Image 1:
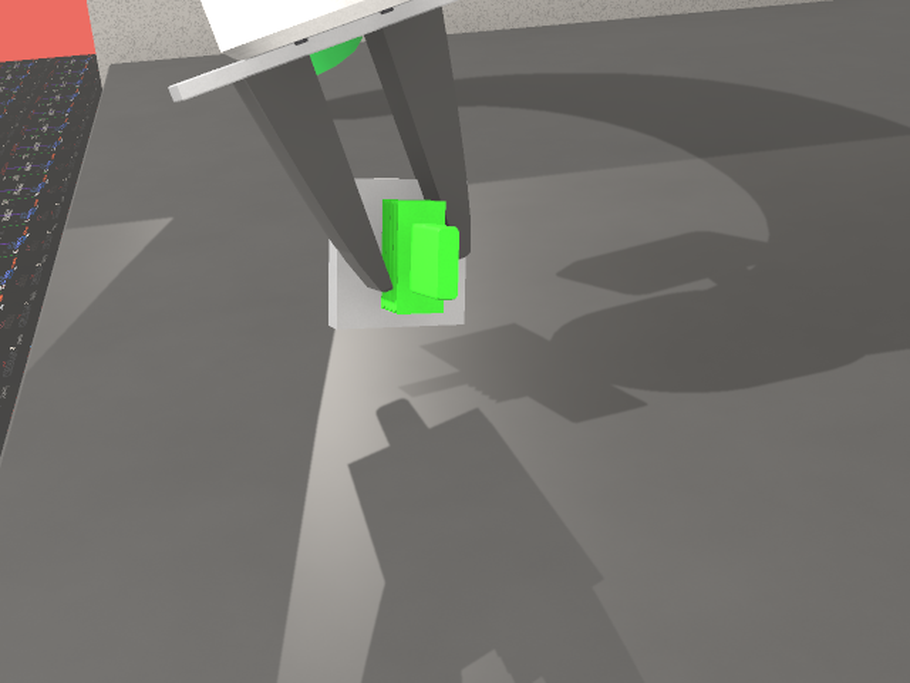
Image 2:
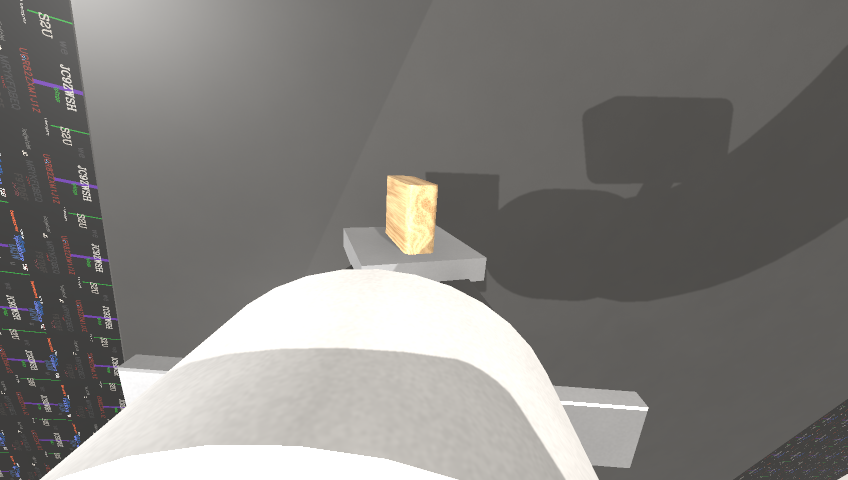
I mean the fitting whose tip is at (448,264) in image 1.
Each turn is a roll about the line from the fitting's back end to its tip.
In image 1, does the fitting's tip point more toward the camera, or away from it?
Toward
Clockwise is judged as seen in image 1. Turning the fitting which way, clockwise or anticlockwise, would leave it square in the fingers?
Anticlockwise
